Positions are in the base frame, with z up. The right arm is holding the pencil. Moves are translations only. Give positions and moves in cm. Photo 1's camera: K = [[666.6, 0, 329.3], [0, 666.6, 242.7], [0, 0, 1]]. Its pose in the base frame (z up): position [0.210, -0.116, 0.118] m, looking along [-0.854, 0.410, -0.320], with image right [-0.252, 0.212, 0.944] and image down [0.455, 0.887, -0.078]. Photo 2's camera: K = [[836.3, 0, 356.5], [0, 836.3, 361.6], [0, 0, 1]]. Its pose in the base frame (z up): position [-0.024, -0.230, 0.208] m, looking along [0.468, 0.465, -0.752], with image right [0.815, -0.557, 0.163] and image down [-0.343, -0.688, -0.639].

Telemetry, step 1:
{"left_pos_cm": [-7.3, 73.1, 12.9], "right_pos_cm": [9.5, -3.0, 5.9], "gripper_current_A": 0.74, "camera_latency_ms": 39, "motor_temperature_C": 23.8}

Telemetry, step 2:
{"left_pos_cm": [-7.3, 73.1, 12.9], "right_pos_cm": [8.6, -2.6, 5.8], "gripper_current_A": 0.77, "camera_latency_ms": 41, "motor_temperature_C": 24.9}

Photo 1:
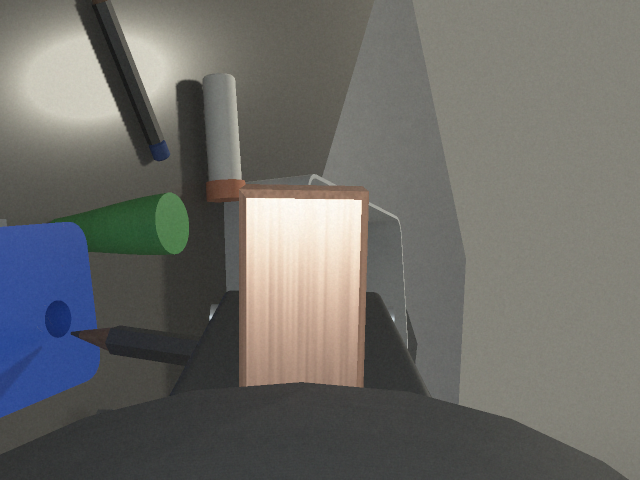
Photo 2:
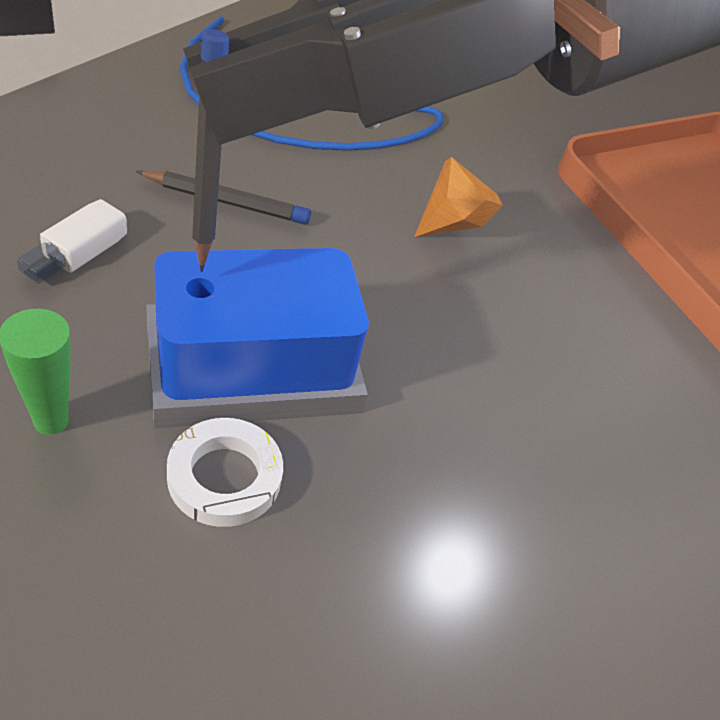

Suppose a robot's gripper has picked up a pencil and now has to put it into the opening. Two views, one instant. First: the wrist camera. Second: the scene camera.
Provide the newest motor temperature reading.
24.9 C
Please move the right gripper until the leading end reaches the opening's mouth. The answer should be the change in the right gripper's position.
[-0.2, -0.3, -0.4]
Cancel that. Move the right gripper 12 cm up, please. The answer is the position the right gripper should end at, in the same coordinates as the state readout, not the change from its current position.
[8.6, -2.6, 17.8]
